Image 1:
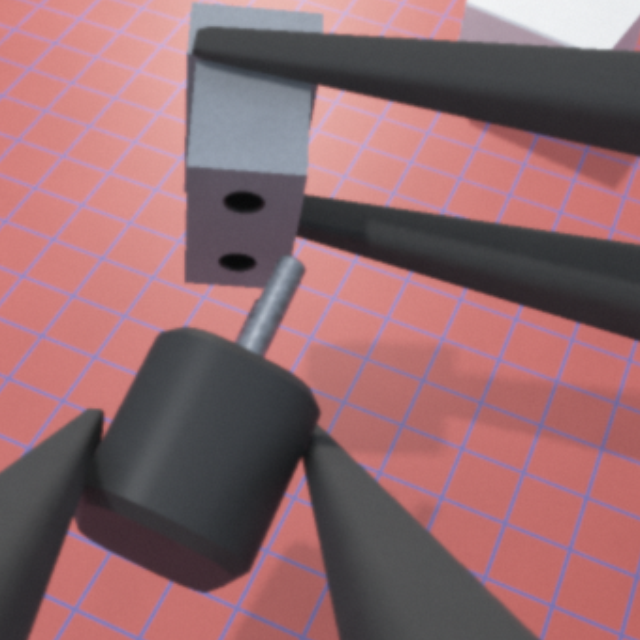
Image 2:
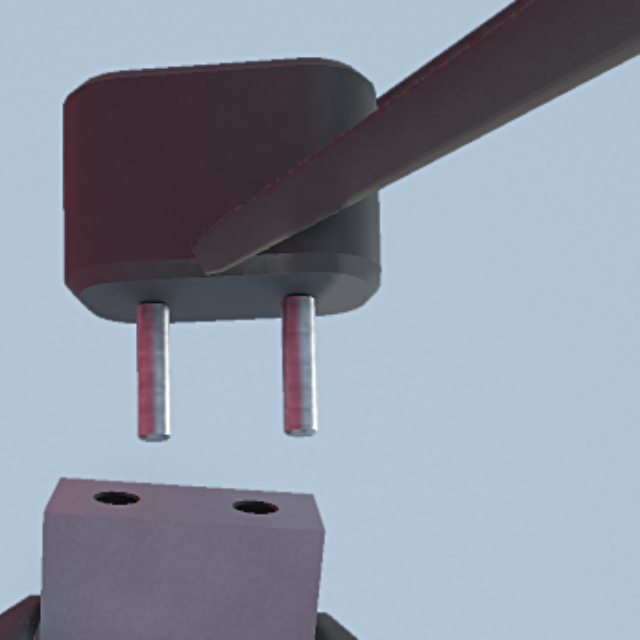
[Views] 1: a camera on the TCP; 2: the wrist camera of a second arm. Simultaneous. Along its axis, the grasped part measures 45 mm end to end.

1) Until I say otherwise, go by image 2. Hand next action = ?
Swing the grasped part's tail end 5 degrees right and 21 degrees towards the camera, pivoting on its tip. Roll it 8 degrees counterclockwise, as seen from its tail end. Shift the grasped part 4.8 mm left and 6.3 mm away from the camera. Then push it straight in.
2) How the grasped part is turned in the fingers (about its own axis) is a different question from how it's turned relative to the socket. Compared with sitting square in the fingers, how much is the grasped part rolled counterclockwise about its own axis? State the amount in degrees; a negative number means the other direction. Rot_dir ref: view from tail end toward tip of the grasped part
-7
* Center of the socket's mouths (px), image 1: [240, 234]
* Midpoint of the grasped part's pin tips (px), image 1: [280, 283]
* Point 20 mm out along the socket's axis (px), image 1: [233, 348]
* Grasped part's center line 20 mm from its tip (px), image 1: [224, 397]
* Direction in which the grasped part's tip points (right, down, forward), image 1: [0.41, -0.84, 0.35]
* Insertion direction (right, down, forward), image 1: [0.05, -0.90, 0.44]
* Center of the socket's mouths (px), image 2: [186, 502]
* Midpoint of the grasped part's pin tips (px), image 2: [227, 437]
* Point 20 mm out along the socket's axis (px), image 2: [195, 356]
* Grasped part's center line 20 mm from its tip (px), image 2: [224, 285]
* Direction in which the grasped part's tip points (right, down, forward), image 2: [0.02, 1.00, -0.08]
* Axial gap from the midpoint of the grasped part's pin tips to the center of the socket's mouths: 10.9 mm
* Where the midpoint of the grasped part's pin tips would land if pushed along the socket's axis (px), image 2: [221, 518]
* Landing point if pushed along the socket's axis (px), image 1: [283, 222]
